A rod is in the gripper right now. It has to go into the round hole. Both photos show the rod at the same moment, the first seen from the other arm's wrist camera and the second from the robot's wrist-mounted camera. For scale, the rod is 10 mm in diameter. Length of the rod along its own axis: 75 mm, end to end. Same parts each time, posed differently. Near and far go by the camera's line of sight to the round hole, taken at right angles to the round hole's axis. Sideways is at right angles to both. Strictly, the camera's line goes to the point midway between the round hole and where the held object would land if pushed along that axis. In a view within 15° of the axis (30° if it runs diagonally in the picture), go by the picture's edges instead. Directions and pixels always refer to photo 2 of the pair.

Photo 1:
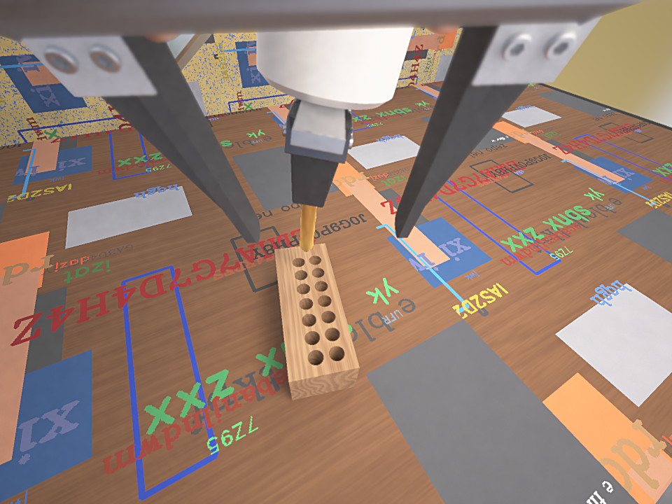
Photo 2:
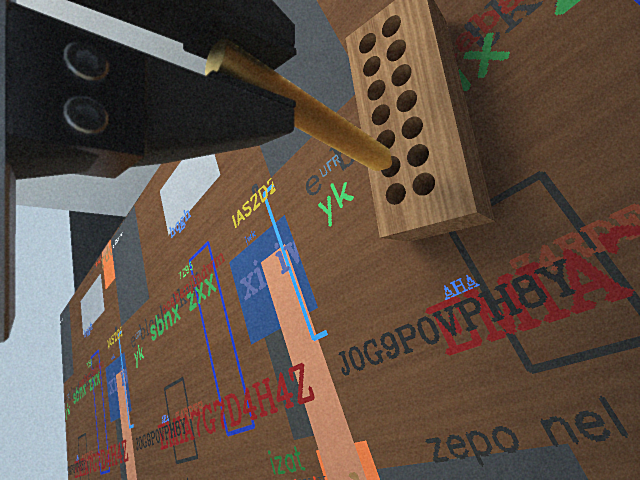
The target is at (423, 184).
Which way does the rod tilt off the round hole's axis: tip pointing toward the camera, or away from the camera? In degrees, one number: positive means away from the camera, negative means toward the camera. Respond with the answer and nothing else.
-7

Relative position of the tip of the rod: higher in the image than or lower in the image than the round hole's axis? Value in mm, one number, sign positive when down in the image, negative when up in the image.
-1

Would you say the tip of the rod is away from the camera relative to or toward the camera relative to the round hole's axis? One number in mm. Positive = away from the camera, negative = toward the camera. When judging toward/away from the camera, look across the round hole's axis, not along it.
8
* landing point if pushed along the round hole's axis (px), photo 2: (409, 174)
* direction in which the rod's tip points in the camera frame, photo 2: [0.69, 0.16, 0.70]

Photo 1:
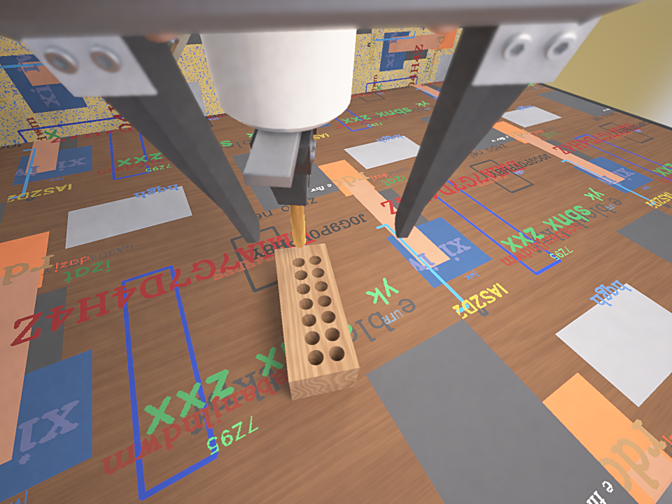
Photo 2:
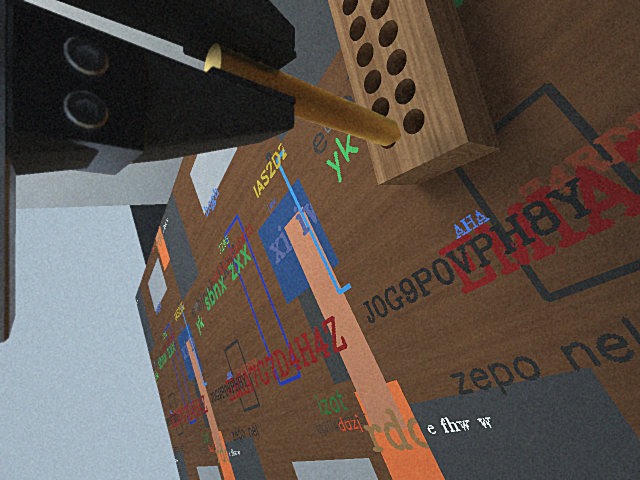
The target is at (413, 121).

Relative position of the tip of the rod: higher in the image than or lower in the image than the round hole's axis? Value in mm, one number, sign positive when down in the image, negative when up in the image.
7
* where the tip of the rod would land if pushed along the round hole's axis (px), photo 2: (412, 139)
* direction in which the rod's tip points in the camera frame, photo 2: [0.75, 0.00, 0.67]

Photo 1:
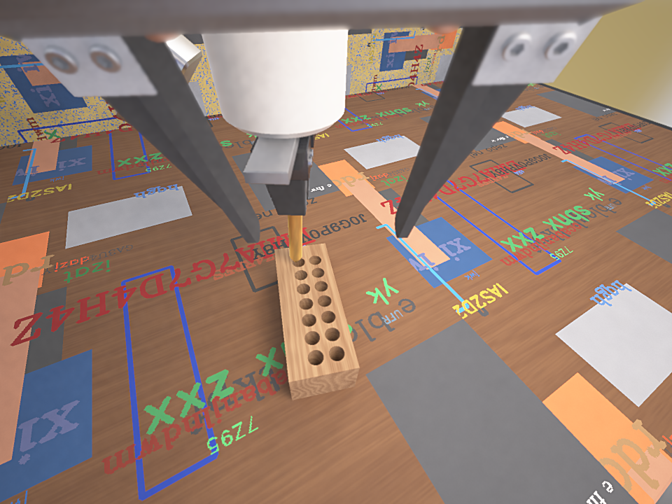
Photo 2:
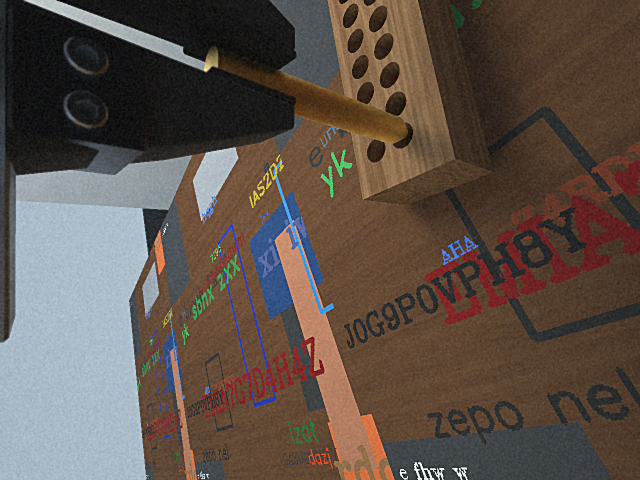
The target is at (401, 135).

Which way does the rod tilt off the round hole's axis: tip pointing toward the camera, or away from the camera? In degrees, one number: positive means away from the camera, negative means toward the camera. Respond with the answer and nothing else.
-2

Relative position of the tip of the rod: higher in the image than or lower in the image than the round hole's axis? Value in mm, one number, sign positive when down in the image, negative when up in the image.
-1

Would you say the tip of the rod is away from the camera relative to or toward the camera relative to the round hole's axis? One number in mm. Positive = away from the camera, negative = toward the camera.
-2
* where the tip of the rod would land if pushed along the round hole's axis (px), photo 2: (406, 134)
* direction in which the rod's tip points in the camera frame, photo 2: [0.78, 0.00, 0.62]

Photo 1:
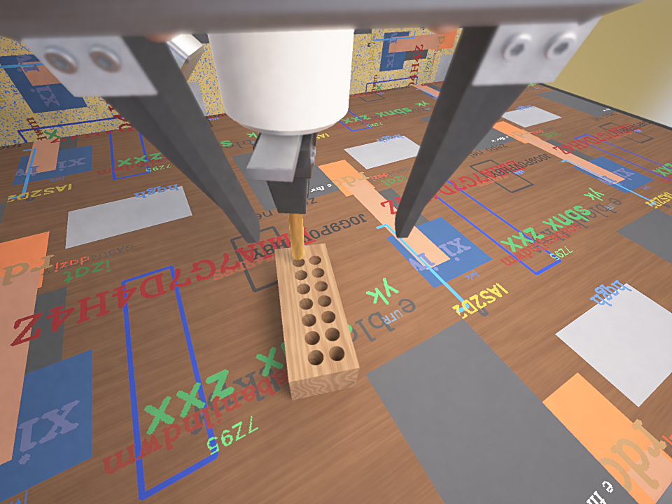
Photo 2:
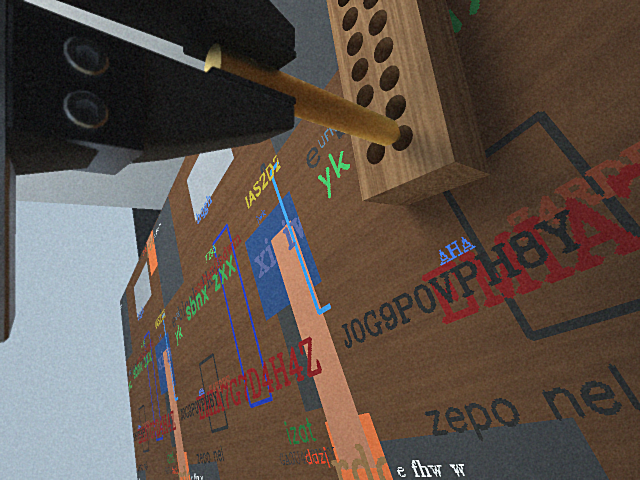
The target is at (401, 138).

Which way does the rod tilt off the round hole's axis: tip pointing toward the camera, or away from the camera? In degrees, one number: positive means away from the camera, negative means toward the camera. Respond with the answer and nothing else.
0

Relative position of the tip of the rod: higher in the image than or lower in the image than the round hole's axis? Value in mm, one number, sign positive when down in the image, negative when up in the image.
0

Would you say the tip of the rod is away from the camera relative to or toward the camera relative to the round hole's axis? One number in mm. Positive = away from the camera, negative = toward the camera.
0
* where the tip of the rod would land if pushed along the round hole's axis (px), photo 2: (401, 138)
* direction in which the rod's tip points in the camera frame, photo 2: [0.75, 0.00, 0.67]
